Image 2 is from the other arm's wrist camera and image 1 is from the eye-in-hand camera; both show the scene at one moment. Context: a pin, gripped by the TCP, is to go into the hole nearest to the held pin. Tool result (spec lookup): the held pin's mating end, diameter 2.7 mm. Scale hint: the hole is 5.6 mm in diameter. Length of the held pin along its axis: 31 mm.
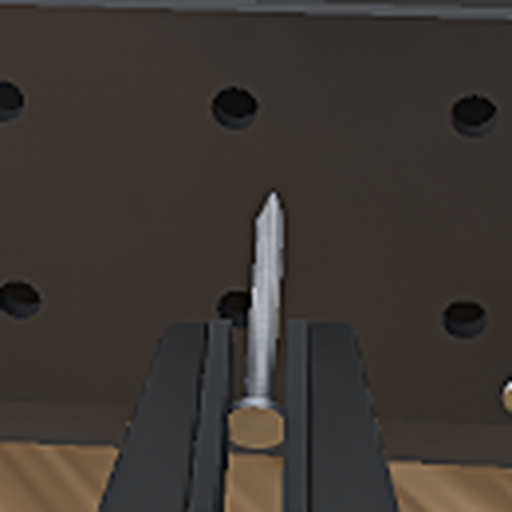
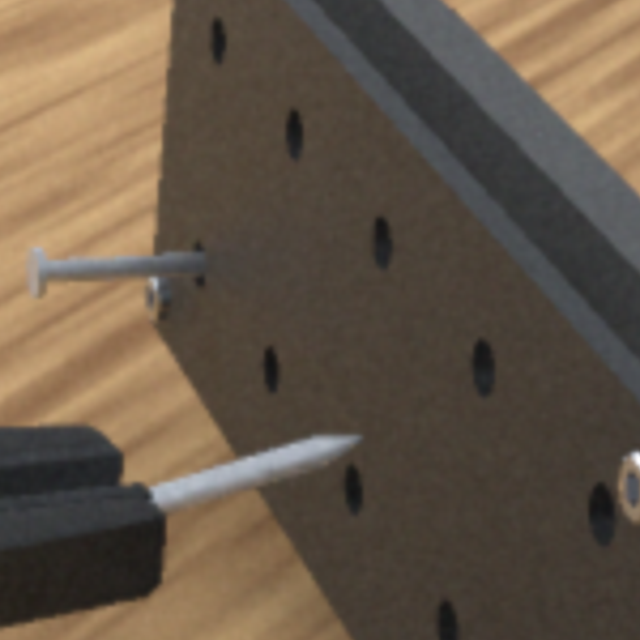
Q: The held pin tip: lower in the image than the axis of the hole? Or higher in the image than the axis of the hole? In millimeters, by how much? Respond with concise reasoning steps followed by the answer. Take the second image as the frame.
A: Tip at (362, 438), hole at (483, 368)
Gap along the axis ≈ 13.6 mm
Pushed straight in, it lands at (502, 429)
Its miss has a component of 62.0 px toward the bottom of the picture
Scale that way ≈ 10.92 px/mm
Offset = 62.0 / 10.92 = 5.7 mm
Answer: lower, 5.7 mm

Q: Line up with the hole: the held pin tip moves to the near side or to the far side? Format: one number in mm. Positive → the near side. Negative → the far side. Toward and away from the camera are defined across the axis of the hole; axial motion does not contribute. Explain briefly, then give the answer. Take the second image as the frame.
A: The second image: tip at (362, 438), hole at (483, 368)
The first image: tip at (273, 194), hole at (234, 108)
Let g be the gap along the axis, d the offset away from the second image's camera, and s the offset downward in the second image
s ≈ 5.7 mm
In the second image it looks 11.2 mm out along the axis: 0.93 g + 0.38 d = 11.2
In the first image it looks 6.6 mm across the axis (right is positive): -0.73 d + 0.69 s = 6.6
Solving: g = 13.5 mm, d = -3.7 mm
Answer: -3.7

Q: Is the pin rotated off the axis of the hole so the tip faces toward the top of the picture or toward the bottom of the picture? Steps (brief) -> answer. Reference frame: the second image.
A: Tip at (362, 438)
10 mm back along its center line: (258, 470)
If it were straight, that would be at (256, 445)
The difference has a component of 25.0 px toward the bottom of the picture
At about 11.28 px/mm, that's 25.0 / 11.28 = 2.2 mm
Its rear end leans asin(2.2 / 10) = 13° that way, so its tip points toward the top of the picture
Answer: up

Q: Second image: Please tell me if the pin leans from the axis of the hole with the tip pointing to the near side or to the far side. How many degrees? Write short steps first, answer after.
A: If it were straight, the pin would be seen about 70° from end-on
It's seen about 75° from end-on
Its rear end leans 75 - 70 = 5° to the far side, so its tip points to the near side
Answer: near side, 5°

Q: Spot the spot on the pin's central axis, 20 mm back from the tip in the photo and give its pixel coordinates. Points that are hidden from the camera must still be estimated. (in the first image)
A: (262, 337)

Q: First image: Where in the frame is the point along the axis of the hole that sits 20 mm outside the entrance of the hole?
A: (210, 195)

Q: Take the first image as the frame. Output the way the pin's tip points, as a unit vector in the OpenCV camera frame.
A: [0.03, -0.56, 0.83]

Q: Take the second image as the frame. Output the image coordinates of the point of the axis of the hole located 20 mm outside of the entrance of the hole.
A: (277, 380)

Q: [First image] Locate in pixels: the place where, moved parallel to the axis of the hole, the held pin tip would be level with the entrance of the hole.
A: (285, 135)

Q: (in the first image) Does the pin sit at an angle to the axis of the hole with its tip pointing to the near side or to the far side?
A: near side

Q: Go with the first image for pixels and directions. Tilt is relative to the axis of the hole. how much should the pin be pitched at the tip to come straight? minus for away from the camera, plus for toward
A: -12°

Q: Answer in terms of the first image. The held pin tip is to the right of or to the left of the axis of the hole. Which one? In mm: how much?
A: right, 6.5 mm
